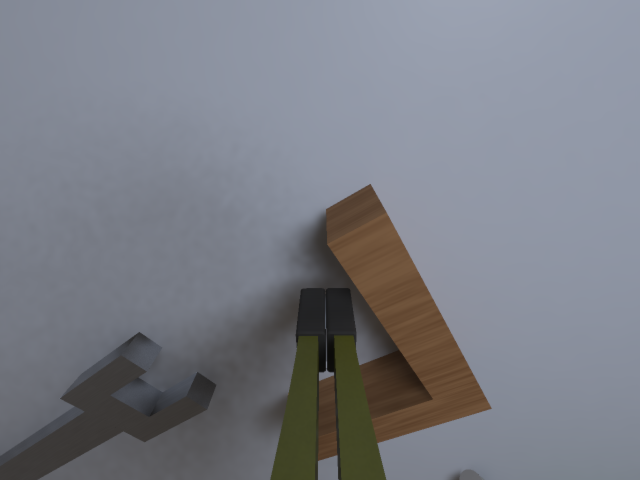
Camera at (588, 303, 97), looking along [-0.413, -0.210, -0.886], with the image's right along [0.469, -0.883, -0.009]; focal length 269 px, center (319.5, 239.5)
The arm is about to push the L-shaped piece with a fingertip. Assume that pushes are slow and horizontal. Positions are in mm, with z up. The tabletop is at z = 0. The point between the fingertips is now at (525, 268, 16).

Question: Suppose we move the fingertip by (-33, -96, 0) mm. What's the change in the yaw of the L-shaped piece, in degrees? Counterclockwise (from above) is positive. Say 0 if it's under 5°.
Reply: 0

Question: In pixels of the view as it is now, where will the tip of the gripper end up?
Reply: (458, 417)

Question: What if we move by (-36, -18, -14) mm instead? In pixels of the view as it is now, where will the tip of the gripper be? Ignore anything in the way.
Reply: (322, 348)
